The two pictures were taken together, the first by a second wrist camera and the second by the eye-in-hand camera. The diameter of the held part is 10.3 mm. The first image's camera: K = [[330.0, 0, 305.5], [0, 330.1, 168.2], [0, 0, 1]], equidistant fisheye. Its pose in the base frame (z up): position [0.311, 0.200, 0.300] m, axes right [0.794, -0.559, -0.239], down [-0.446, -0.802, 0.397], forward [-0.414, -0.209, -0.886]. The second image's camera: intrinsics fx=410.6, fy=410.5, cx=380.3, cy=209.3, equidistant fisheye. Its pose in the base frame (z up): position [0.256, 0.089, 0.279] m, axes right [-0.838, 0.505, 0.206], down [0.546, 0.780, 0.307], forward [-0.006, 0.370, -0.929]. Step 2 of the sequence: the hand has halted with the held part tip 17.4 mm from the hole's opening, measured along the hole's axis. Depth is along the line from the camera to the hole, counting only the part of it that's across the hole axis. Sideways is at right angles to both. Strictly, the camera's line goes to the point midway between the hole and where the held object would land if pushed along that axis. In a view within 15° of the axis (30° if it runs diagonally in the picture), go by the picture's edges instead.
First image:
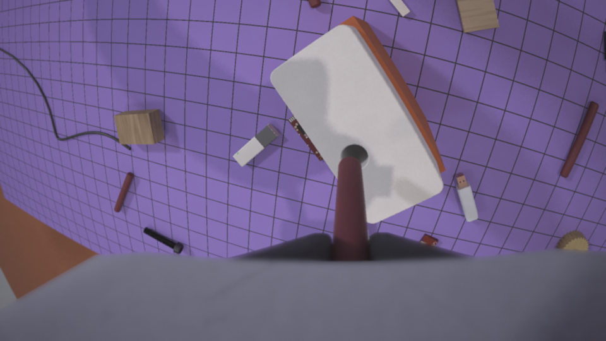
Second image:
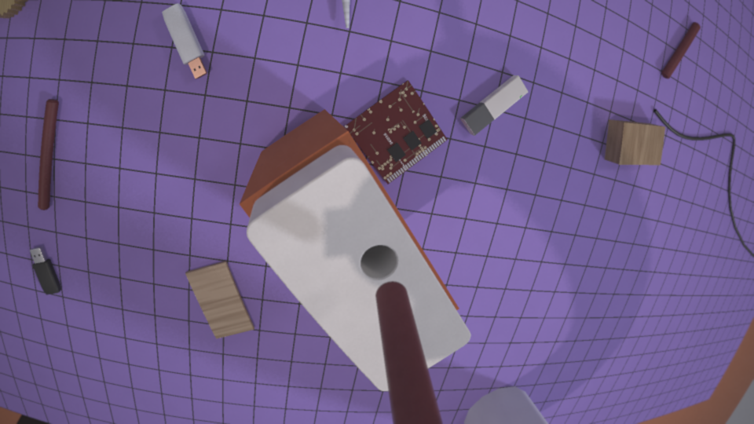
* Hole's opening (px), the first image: (354, 157)
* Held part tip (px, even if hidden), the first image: (349, 166)
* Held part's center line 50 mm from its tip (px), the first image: (350, 226)
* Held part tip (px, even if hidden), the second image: (391, 292)
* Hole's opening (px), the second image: (379, 262)
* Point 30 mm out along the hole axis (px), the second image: (399, 305)
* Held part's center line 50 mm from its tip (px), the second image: (413, 405)
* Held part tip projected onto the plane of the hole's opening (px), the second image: (380, 269)
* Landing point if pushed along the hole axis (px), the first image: (354, 152)
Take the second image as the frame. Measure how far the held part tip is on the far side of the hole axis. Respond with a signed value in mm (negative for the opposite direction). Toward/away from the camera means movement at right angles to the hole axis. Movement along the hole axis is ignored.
3
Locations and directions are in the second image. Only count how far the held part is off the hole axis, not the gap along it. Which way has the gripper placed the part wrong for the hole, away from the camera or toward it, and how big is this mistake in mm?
Away from the camera, 3 mm.
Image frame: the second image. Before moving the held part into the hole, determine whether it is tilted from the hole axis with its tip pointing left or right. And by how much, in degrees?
Right, 7°
